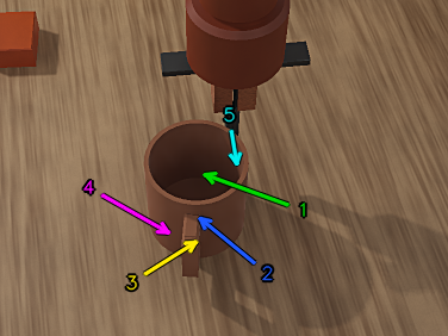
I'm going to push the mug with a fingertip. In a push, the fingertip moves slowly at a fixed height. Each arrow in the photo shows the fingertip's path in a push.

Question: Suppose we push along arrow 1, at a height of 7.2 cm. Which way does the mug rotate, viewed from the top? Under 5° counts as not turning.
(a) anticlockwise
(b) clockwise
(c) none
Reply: c
